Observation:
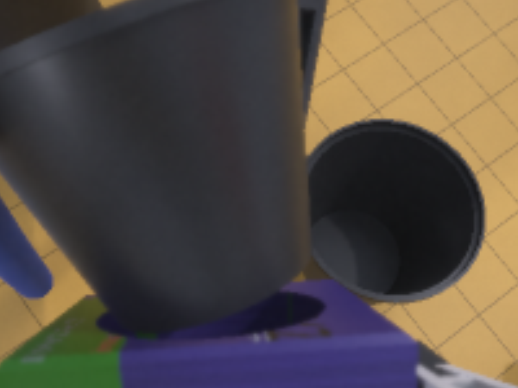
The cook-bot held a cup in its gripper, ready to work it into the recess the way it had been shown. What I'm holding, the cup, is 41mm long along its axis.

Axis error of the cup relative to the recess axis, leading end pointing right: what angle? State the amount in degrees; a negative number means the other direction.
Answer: 16
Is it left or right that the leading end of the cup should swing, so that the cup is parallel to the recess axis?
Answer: Left
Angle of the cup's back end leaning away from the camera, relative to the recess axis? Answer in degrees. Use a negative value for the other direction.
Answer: -11
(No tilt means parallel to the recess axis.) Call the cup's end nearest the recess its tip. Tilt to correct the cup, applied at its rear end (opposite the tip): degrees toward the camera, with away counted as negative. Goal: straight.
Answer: -11°
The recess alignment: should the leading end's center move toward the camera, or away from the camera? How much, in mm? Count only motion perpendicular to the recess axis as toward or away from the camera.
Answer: Unclear from this view: probably between 4.0 mm toward and 7.0 mm away. A closer look or another angle would help.
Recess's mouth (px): (211, 309)
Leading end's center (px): (212, 278)
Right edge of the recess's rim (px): (323, 301)
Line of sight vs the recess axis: 78°
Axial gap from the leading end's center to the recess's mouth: 6.3 mm
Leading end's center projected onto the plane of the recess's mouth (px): (214, 312)
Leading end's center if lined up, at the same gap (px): (209, 276)
